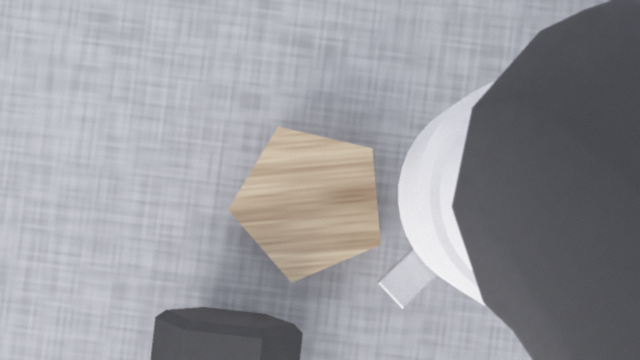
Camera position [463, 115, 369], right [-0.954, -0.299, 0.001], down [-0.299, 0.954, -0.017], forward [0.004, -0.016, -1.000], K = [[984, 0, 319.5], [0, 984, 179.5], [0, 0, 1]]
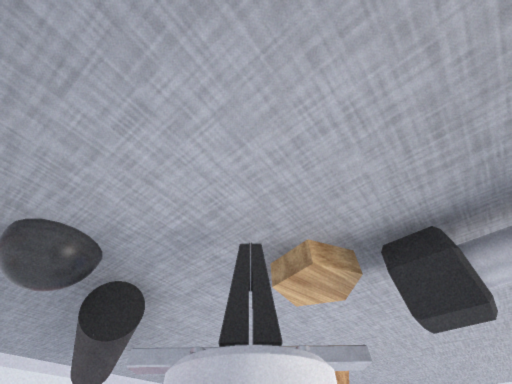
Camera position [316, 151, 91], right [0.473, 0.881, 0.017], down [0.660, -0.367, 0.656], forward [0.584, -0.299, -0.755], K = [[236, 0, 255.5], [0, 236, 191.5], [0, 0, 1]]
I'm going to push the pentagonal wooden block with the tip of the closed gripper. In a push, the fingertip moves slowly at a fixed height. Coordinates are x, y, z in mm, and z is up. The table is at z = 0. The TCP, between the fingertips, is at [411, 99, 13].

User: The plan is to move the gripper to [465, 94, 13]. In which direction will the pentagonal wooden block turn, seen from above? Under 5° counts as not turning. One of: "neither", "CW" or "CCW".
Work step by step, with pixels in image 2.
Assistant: The push goes from [250, 247] to [283, 290].
In image 2, it goes mostly down.
The center of mass is at [314, 275]. Projected to the push's height, it's at [316, 281].
The push's line passes left of the center of mass.
Pushing down, left of the center of mass, turns it counterclockwise.
Answer: CCW

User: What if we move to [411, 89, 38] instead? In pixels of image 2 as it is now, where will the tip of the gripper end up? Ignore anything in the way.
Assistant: [233, 296]

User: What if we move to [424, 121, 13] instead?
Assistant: [297, 248]
